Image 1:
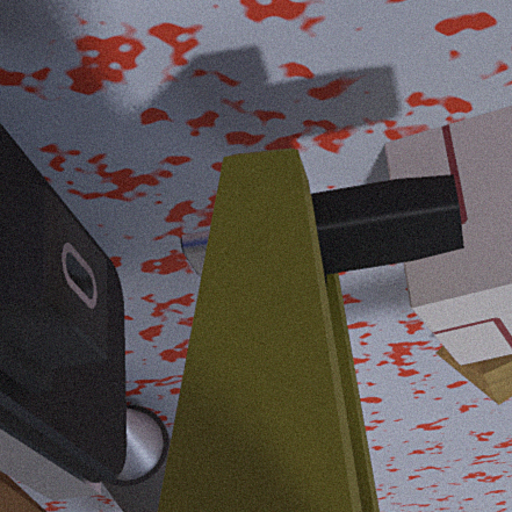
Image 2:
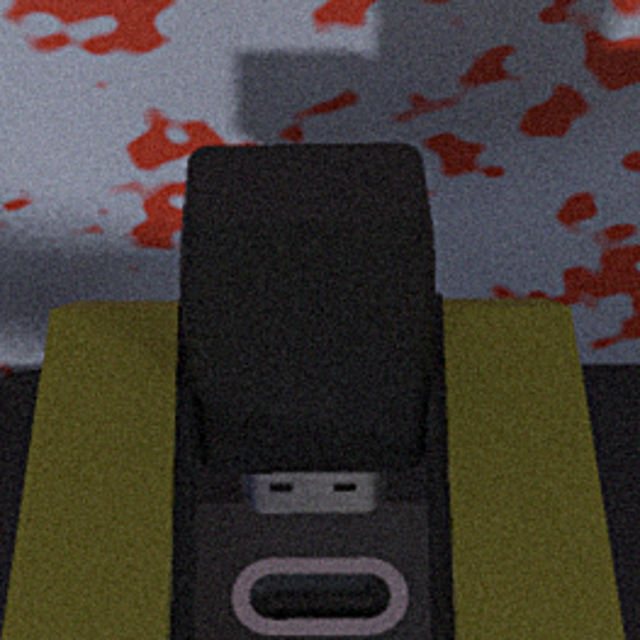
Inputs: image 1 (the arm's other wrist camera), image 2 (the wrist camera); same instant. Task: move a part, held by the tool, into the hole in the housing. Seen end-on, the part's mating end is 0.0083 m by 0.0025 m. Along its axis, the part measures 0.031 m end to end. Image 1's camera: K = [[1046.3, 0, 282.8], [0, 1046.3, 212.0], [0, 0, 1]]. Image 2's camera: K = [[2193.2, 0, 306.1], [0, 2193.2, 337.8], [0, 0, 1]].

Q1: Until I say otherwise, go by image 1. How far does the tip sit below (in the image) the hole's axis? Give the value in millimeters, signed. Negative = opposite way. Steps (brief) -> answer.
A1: Tip at (190, 256), hole at (79, 276)
Gap along the axis ≈ 13.5 mm
Pushed straight in, it lands at (78, 275)
Its miss has a component of 0.9 px up in the image
Scale that way ≈ 8.57 px/mm
Offset = 0.9 / 8.57 = 0.1 mm
Answer: -0.1

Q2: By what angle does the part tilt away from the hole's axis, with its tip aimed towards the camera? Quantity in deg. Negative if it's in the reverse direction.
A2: -1

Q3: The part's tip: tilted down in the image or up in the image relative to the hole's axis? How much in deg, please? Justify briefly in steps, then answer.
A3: Tip at (190, 256)
30 mm back along its center line: (450, 213)
If it were straight, that would be at (450, 212)
The difference has a component of 1.4 px down in the image
At about 8.99 px/mm, that's 1.4 / 8.99 = 0.2 mm
Its back end leans asin(0.2 / 30) = 0° that way
Answer: 0°

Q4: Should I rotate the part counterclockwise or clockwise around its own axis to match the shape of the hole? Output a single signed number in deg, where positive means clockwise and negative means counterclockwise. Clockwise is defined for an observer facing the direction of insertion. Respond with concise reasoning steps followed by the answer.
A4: Across its tip, its midline runs from (189, 246) to (190, 266)
Matched to the hole, that would run from (189, 246) to (190, 266)
So it's rolled about 0°
Answer: 0
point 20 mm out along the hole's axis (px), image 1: (246, 248)
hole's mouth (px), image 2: (320, 596)
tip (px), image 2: (313, 495)
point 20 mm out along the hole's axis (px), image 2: (318, 438)
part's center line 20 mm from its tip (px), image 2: (308, 309)
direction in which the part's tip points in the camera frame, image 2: [0.02, 0.53, 0.85]
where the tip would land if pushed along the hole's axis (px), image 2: (315, 597)

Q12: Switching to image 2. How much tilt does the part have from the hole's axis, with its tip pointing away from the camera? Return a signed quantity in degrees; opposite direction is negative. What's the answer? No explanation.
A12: 1
